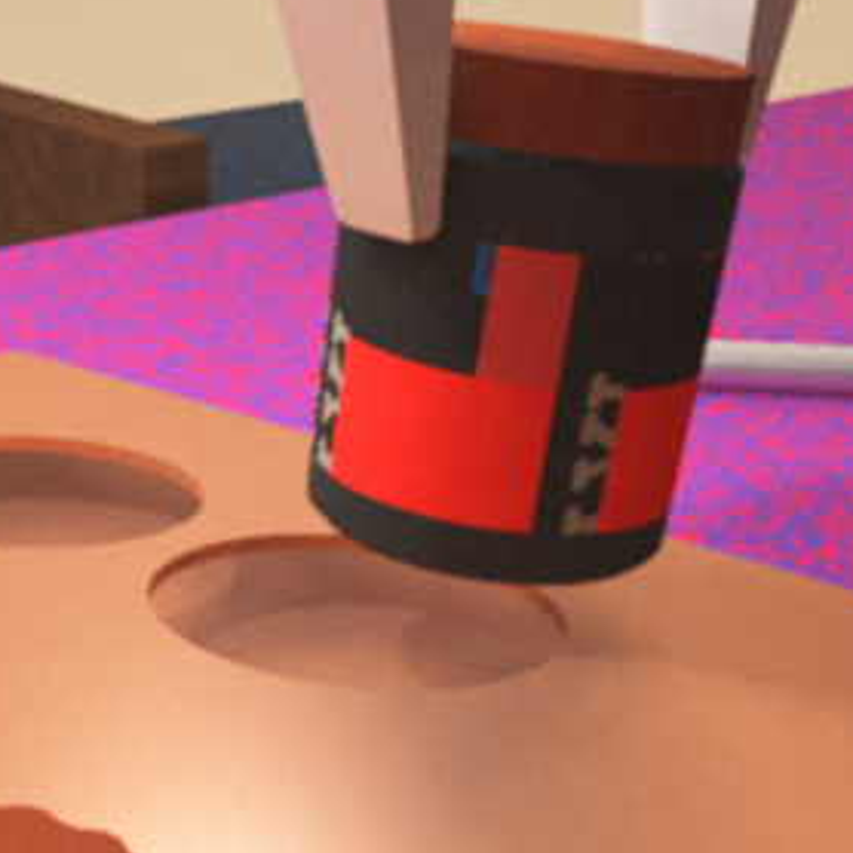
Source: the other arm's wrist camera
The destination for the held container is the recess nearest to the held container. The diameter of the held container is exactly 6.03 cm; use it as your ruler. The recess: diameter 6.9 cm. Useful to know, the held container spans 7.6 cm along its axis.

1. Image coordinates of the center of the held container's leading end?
(481, 518)
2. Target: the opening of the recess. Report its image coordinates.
(357, 603)
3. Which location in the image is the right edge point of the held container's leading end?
(647, 542)
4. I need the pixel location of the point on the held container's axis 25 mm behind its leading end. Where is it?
(506, 375)
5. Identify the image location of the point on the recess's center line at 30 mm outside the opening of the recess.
(375, 425)
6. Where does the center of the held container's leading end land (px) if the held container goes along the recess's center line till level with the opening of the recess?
(472, 585)
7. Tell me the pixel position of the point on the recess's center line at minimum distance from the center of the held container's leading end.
(364, 533)
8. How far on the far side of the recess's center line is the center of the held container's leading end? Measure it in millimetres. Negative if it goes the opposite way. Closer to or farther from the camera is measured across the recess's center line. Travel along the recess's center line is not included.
14.7
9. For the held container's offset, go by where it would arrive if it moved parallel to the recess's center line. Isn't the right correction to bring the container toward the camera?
Yes
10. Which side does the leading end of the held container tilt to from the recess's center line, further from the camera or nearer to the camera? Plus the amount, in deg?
2° further
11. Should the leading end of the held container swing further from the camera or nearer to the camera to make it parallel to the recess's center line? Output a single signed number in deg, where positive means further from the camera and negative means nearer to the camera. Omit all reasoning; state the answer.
-2
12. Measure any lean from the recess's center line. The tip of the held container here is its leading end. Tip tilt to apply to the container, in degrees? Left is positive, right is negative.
-2°
